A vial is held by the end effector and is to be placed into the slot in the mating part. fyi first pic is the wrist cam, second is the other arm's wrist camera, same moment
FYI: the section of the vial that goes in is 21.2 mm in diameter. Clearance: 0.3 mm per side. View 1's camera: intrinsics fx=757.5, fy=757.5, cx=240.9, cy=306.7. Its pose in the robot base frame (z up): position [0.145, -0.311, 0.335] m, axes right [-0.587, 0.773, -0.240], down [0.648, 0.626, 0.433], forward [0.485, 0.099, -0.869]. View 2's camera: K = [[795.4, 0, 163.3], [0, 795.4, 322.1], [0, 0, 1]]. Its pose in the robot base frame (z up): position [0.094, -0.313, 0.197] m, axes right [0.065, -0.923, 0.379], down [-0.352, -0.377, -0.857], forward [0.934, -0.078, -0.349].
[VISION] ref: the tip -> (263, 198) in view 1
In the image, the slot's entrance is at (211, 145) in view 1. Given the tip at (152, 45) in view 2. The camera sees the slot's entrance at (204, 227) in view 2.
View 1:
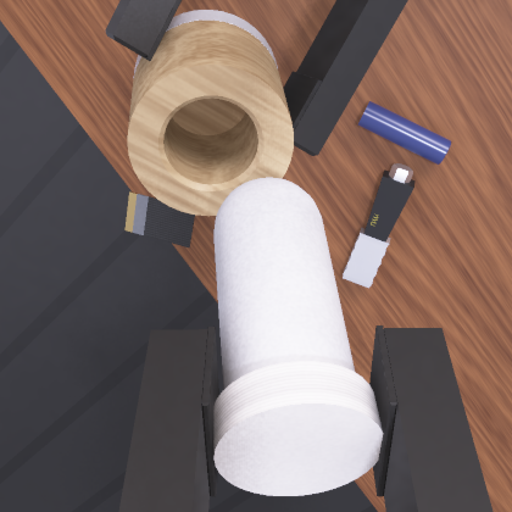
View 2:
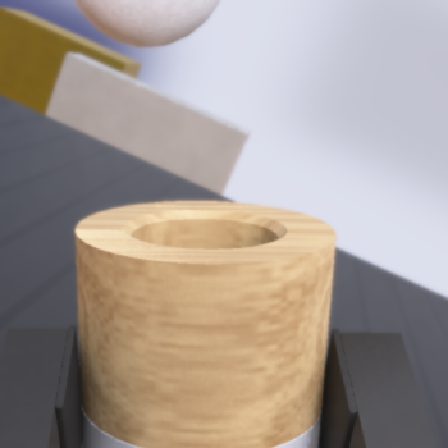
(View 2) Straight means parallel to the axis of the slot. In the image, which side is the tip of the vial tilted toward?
Right
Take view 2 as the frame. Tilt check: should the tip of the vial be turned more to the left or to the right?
left
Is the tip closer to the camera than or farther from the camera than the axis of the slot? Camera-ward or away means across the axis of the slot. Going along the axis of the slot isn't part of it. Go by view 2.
Closer
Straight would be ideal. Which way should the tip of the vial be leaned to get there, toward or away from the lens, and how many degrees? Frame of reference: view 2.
Away from the lens, 6°
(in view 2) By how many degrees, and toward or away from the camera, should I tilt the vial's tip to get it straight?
6 degrees, away from the camera.
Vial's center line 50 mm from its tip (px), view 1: (291, 400)
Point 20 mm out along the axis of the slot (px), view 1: (214, 191)
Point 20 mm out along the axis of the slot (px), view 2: (208, 86)
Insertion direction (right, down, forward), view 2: [-0.01, 0.94, 0.35]
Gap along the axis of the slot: 25 mm
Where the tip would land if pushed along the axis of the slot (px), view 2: (152, 237)
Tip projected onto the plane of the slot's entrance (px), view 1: (253, 139)
